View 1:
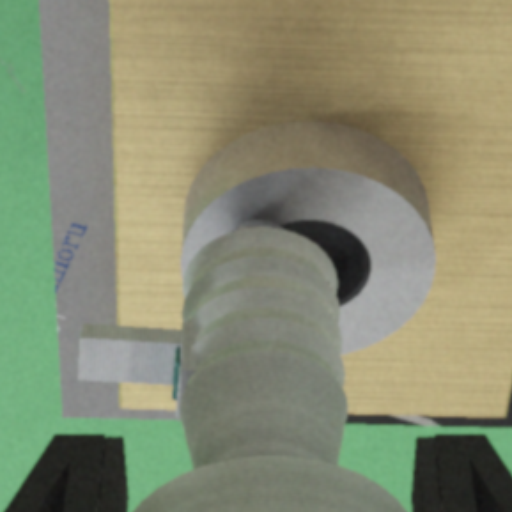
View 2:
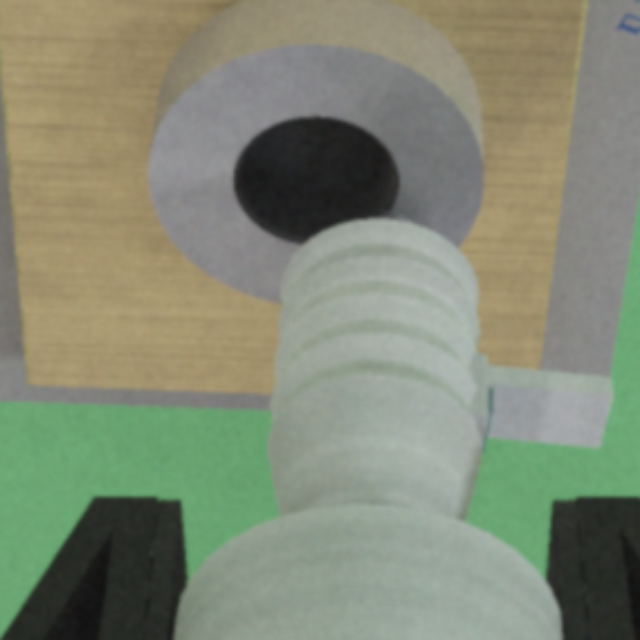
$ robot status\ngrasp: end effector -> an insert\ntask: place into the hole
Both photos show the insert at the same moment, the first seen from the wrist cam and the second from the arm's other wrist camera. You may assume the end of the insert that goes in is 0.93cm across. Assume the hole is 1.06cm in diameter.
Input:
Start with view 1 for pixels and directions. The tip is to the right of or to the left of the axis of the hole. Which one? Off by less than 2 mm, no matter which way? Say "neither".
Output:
left

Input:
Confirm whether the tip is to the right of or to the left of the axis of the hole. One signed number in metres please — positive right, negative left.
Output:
-0.0043

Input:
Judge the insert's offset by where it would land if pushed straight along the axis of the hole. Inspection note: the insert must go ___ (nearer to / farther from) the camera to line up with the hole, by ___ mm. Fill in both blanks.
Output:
Farther from, 4.1 mm

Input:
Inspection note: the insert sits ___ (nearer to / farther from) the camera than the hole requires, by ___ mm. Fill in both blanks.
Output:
Nearer to, 4.1 mm

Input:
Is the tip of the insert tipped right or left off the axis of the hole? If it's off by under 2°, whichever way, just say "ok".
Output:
ok

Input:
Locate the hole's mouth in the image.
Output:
(308, 268)

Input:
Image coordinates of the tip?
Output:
(258, 242)

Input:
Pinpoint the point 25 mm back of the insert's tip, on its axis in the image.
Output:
(265, 459)

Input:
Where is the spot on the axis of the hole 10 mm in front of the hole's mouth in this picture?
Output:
(311, 346)

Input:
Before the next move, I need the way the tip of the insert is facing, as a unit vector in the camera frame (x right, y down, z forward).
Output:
[-0.03, -0.63, 0.78]

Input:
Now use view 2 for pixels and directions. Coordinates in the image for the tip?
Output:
(381, 239)

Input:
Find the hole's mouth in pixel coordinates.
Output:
(316, 182)

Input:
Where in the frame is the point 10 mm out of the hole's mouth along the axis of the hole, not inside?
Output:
(312, 280)

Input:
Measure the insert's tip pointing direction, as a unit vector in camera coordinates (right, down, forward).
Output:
[0.03, -0.63, 0.78]

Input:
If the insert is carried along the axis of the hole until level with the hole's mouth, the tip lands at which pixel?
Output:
(381, 228)

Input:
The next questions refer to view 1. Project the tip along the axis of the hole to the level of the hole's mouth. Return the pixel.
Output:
(258, 233)

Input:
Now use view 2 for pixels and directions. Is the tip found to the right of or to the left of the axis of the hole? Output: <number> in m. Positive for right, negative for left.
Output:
0.0045
